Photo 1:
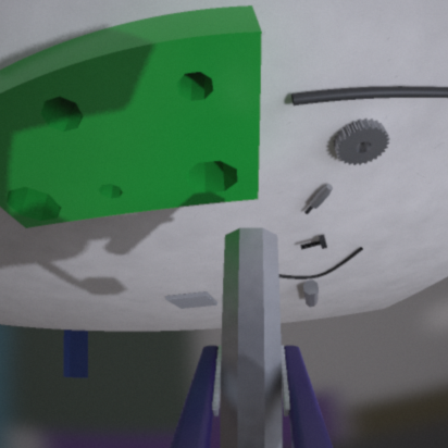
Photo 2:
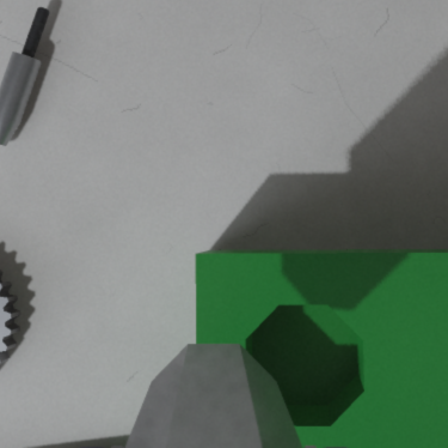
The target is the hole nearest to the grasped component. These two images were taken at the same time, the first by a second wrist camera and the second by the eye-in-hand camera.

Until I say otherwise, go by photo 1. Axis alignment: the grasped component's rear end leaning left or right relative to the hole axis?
left
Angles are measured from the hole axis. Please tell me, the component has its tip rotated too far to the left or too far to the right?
Too far to the right.
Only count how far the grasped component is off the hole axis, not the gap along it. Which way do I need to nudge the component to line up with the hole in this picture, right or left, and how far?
Left, 16.2 mm
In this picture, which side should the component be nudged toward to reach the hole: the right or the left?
It should be nudged toward the left.
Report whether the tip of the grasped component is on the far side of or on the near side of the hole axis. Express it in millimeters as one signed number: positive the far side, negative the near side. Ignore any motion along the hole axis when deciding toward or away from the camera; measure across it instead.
-2.4
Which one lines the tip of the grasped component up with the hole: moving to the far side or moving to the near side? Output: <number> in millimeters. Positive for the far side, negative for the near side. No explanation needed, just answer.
2.4
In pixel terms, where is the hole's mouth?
(212, 178)
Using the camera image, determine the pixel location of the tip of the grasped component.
(251, 239)
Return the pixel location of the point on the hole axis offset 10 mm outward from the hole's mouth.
(212, 193)
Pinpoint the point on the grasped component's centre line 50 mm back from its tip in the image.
(251, 355)
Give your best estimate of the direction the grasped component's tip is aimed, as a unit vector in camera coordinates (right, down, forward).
[0.00, -0.90, 0.44]
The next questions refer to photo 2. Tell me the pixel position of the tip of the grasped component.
(213, 408)
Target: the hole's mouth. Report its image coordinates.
(304, 364)
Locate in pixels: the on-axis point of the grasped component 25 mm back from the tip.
(213, 442)
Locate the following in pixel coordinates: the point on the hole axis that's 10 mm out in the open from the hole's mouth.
(304, 372)
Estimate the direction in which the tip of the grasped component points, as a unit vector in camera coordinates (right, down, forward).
[0.00, 0.14, 0.99]
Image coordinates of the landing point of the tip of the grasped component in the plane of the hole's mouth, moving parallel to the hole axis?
(231, 373)
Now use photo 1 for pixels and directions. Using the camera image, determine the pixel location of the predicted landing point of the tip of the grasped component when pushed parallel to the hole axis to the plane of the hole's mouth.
(243, 172)
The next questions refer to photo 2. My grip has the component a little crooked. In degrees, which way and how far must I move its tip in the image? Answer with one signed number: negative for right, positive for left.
-6.0°
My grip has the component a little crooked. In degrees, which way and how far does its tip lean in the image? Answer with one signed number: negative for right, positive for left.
6.0°
